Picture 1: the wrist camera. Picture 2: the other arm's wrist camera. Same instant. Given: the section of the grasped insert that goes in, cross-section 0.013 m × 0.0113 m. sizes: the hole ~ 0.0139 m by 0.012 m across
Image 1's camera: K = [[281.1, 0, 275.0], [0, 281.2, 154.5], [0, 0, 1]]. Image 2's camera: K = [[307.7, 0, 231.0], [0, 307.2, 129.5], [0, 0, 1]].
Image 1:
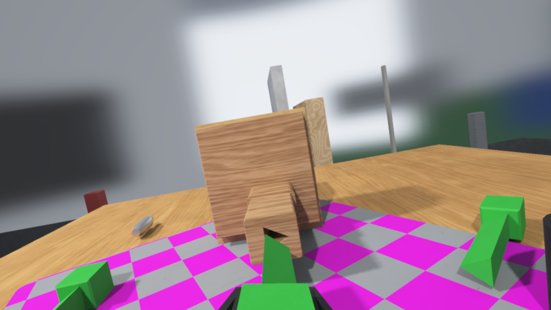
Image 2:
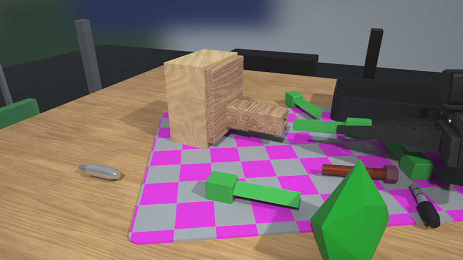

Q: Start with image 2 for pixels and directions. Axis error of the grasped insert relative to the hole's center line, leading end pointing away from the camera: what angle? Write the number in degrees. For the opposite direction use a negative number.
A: 0.5
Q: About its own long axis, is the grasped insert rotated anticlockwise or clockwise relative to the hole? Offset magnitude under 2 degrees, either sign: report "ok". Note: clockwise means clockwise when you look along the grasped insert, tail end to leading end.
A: Clockwise
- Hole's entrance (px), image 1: (273, 239)
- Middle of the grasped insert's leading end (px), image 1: (273, 247)
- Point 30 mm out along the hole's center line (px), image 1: (272, 270)
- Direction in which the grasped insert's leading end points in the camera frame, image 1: [-0.02, -0.01, 1.00]
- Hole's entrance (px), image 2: (284, 122)
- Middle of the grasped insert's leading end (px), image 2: (293, 123)
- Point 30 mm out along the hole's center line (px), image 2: (312, 127)
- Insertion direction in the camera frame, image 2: [-0.91, -0.18, 0.38]
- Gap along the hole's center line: 10.1 mm
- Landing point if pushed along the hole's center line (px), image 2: (284, 122)
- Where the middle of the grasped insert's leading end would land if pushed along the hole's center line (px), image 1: (273, 238)
